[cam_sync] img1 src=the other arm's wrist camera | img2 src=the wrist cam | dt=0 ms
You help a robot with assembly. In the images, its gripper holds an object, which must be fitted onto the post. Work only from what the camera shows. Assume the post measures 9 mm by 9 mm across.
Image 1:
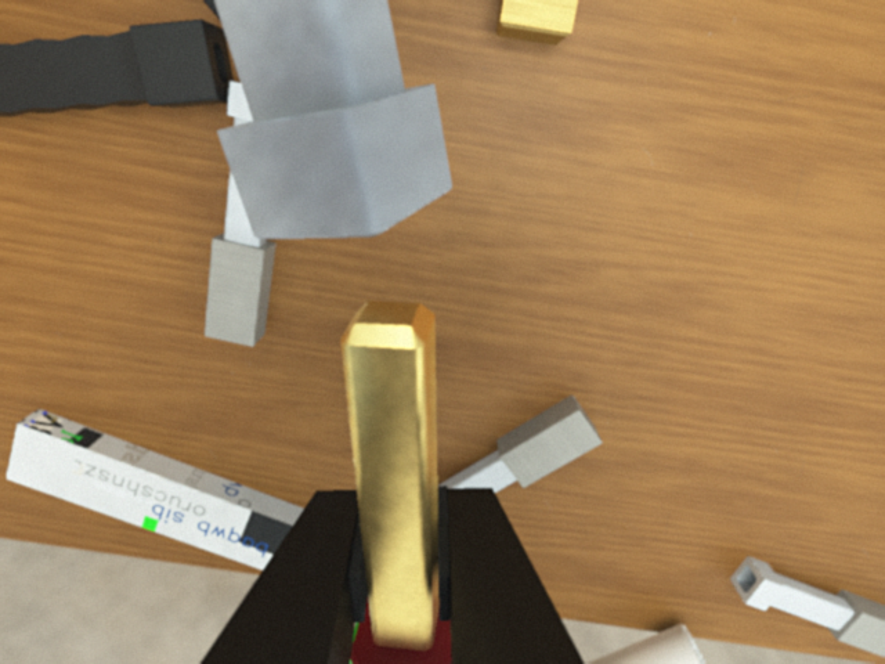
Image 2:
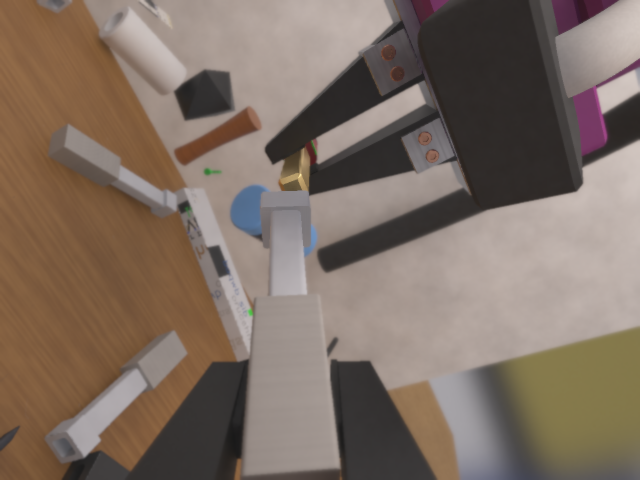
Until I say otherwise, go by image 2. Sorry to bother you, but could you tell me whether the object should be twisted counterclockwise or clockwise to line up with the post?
Counterclockwise
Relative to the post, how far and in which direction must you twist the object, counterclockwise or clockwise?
Twist it 21° counterclockwise.
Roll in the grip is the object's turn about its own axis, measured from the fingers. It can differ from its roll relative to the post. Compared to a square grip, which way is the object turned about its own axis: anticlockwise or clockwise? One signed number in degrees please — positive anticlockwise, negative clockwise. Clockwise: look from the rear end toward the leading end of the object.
0
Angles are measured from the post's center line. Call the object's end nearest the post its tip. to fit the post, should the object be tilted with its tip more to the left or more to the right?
right
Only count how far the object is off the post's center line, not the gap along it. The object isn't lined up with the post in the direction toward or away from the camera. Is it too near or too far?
Too far
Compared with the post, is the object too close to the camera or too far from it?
Too far
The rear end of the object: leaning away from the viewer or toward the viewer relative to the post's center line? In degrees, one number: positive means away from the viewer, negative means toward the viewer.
8
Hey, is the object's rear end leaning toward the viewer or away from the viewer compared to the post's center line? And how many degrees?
8° away
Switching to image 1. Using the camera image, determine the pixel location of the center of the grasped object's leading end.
(356, 213)
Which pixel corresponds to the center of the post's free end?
(388, 312)
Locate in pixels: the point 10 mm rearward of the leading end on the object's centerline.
(330, 111)
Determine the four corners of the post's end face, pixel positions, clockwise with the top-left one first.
(368, 300), (421, 302), (411, 326), (354, 324)
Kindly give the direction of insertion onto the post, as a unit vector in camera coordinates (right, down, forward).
[0.00, 0.88, 0.48]
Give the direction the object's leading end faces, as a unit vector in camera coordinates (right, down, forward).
[0.18, 0.87, 0.46]
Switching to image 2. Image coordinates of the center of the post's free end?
(293, 189)
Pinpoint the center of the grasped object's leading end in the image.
(285, 211)
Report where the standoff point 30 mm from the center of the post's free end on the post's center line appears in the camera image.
(288, 221)
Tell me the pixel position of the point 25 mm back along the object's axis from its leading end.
(286, 255)
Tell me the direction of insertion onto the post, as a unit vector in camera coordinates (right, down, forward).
[-0.02, -0.45, 0.90]
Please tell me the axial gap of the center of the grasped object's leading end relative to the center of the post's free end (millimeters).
10
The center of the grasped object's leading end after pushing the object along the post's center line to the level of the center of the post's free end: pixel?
(287, 201)
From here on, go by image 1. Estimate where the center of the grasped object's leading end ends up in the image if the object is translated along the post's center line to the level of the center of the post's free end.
(363, 297)
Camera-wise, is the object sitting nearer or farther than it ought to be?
farther
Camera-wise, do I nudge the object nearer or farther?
nearer
